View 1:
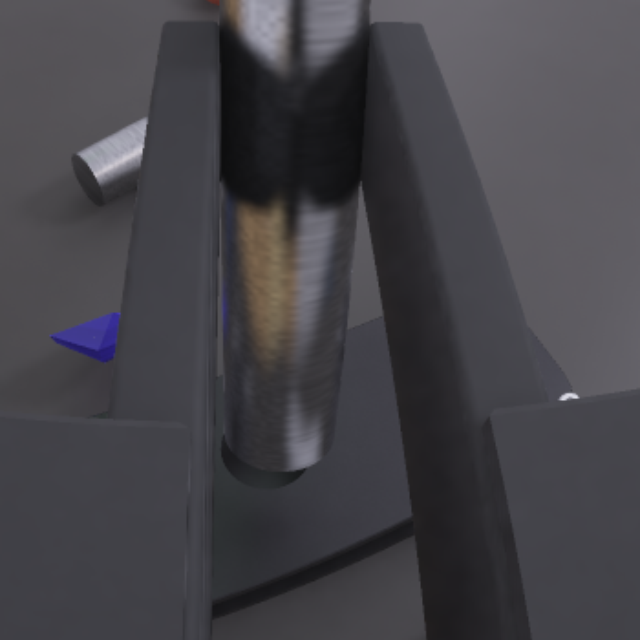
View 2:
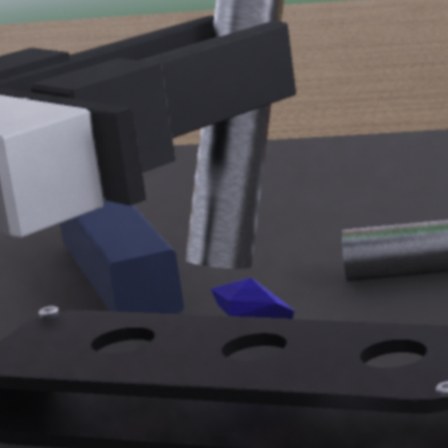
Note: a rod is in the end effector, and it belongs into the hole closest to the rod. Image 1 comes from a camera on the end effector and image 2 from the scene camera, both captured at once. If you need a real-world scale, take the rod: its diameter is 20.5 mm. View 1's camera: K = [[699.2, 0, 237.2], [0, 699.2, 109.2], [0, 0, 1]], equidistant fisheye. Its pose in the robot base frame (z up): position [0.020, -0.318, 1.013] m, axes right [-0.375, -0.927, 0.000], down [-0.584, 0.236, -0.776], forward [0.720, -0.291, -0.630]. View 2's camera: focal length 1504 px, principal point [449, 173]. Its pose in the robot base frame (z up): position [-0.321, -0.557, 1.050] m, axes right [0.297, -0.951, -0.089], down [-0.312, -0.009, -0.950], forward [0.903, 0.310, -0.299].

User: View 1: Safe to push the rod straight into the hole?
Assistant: No. Tilt the rod's back end 2° right and 19° towards the camera, pivoting on its tip. Shift the rod 0.0023 m left and 0.0103 m away from the camera. Then slide it straight in.
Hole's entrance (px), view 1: [266, 447]
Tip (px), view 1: [279, 431]
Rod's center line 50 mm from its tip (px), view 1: [290, 192]
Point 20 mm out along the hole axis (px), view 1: [269, 410]
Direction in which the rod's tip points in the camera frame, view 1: [0.00, 0.94, 0.34]
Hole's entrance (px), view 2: [254, 346]
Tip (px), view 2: [218, 263]
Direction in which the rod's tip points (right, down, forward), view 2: [-0.13, 0.99, 0.04]
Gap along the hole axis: 0.0324 m
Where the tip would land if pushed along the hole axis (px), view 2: [232, 359]
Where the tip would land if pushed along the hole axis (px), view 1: [272, 489]
